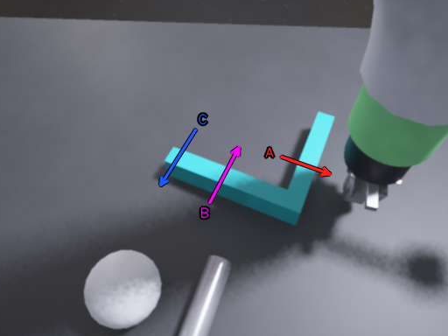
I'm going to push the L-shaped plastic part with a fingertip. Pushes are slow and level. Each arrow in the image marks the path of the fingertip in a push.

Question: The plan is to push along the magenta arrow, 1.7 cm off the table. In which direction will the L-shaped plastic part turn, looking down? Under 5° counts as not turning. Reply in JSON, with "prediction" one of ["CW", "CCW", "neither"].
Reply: {"prediction": "CW"}
